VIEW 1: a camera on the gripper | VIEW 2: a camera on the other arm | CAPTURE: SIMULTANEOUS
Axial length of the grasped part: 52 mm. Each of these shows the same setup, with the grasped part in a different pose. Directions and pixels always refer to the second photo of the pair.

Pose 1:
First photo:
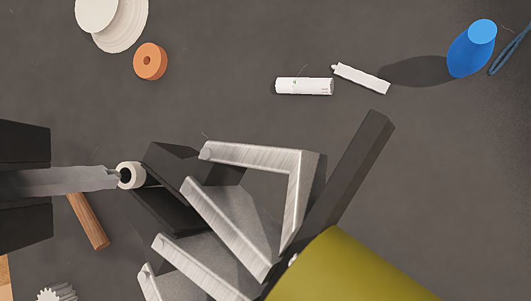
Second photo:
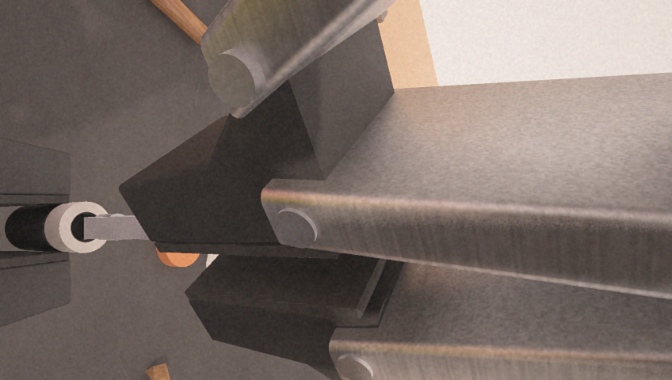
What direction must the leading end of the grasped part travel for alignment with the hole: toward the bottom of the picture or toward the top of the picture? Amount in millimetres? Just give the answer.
0.0 mm
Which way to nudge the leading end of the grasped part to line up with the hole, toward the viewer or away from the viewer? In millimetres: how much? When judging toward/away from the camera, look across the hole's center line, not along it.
0.0 mm
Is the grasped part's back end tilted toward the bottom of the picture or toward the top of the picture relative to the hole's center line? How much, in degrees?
0 deg
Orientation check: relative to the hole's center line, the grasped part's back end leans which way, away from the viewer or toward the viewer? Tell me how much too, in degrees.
0 deg
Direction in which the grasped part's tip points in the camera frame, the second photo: [-0.87, 0.05, 0.49]

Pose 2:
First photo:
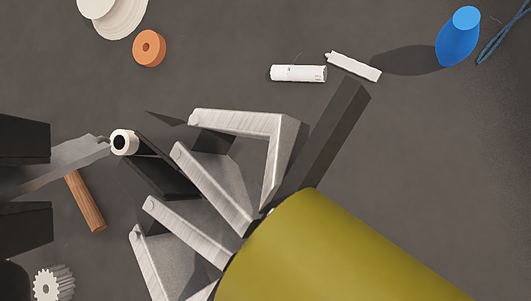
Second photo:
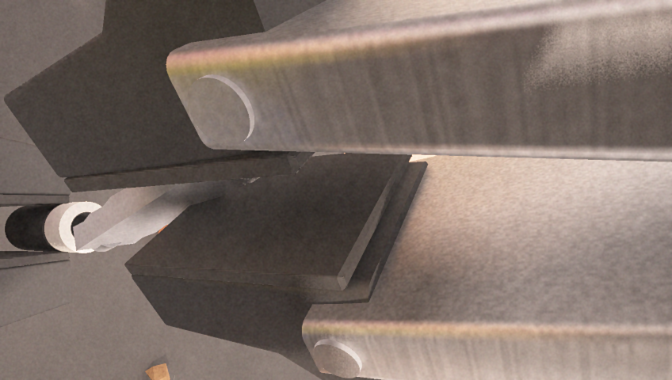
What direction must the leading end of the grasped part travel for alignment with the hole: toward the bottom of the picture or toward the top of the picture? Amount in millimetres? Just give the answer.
2.7 mm up
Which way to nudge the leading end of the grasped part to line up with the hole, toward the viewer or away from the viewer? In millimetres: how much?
3.6 mm away
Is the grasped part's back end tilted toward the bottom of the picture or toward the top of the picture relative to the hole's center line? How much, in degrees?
12 deg up
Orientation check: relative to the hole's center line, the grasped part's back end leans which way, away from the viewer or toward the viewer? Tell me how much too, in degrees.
16 deg toward
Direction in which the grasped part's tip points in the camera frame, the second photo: [-0.69, 0.28, 0.67]

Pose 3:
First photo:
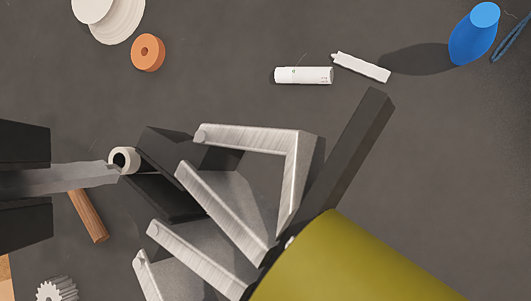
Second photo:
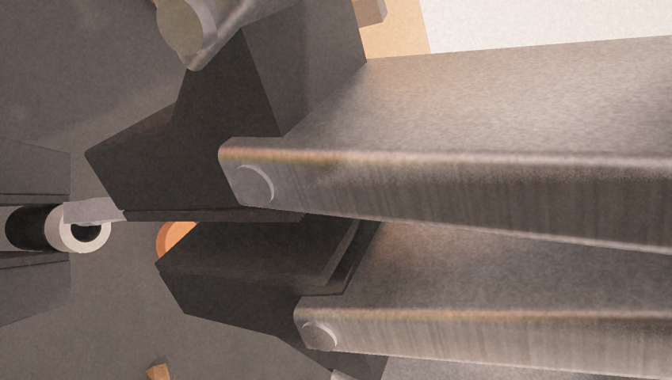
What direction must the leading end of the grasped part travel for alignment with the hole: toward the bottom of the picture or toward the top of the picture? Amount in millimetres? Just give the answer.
2.9 mm down
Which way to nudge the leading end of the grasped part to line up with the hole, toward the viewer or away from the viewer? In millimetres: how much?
2.2 mm away
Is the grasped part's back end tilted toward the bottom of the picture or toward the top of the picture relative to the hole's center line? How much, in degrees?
2 deg up
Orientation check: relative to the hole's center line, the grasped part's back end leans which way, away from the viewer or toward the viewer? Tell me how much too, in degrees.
1 deg toward
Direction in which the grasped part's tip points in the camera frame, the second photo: [-0.86, 0.09, 0.50]

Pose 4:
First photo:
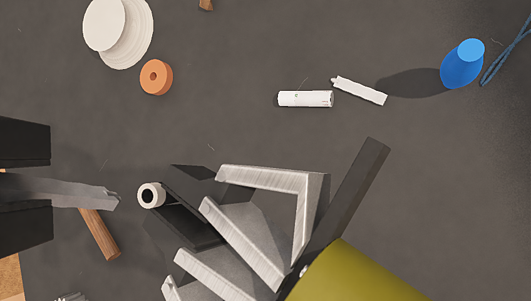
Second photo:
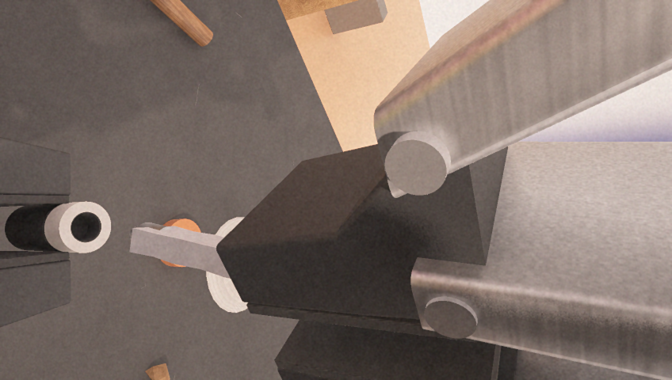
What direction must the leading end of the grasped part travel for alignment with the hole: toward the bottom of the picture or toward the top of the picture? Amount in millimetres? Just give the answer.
1.4 mm up
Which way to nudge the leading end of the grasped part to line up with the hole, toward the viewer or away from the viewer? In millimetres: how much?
0.9 mm away
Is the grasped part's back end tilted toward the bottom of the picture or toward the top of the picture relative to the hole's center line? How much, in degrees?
10 deg down
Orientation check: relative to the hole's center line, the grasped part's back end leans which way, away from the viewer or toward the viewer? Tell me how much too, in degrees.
7 deg away
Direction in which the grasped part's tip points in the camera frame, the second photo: [-0.91, -0.13, 0.39]
